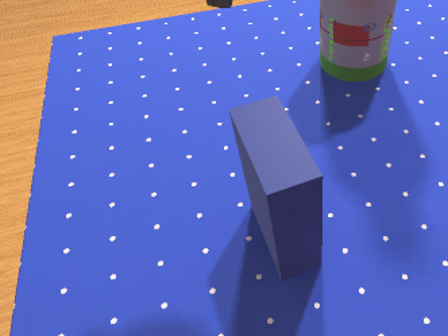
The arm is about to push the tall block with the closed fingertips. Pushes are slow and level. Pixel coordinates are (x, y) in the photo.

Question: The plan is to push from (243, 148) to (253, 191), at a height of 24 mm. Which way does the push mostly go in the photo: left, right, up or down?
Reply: down

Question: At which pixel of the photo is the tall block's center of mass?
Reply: (279, 194)

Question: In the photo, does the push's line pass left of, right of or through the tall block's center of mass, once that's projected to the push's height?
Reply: Left of it

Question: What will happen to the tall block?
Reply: It slides, and turns counterclockwise by about 5° (seen from above).
